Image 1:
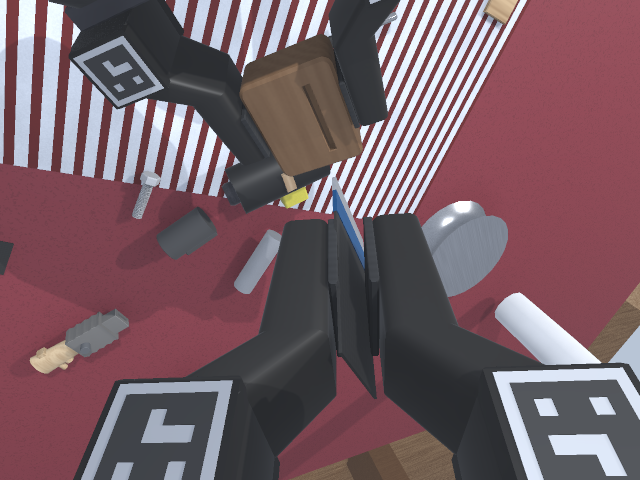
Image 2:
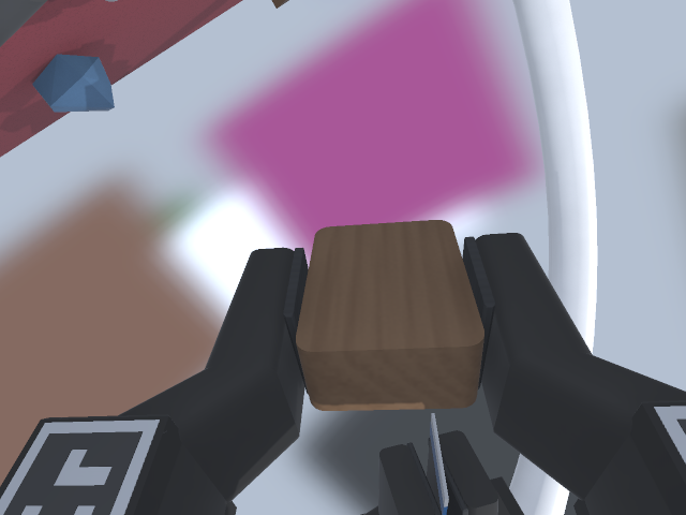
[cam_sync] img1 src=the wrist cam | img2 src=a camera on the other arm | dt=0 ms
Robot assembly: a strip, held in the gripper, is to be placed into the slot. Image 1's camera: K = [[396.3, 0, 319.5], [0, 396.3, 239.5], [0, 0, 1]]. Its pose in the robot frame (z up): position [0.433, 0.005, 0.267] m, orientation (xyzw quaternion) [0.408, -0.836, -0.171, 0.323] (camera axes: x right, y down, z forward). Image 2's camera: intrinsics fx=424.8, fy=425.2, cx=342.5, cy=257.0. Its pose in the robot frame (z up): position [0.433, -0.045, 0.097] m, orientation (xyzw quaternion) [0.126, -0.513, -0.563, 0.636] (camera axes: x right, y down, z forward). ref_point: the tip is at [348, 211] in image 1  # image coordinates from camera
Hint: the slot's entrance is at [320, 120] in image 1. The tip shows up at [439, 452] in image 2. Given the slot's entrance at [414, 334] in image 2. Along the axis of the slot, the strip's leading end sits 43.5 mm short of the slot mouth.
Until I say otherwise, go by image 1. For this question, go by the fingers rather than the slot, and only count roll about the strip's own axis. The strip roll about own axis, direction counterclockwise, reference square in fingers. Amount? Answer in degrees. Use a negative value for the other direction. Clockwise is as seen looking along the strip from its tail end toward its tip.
14
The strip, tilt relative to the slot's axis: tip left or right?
Right
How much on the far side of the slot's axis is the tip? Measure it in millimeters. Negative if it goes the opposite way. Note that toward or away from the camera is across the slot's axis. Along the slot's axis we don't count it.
-2.3
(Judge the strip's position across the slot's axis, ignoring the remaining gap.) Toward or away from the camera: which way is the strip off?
Toward the camera
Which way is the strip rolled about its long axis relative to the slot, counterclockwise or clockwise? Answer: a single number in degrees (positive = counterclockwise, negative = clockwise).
-1
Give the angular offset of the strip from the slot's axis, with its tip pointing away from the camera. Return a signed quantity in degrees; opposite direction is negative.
-1
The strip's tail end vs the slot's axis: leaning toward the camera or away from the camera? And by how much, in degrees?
Away, 1°
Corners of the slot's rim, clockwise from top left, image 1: [302, 87], [309, 84], [336, 149], [330, 151]
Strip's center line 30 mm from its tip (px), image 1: [356, 327]
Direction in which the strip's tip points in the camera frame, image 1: [0.00, -0.77, 0.63]
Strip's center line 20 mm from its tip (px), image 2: [435, 489]
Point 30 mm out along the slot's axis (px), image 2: [415, 420]
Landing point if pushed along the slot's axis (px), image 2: [445, 335]
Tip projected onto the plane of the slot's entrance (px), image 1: [338, 111]
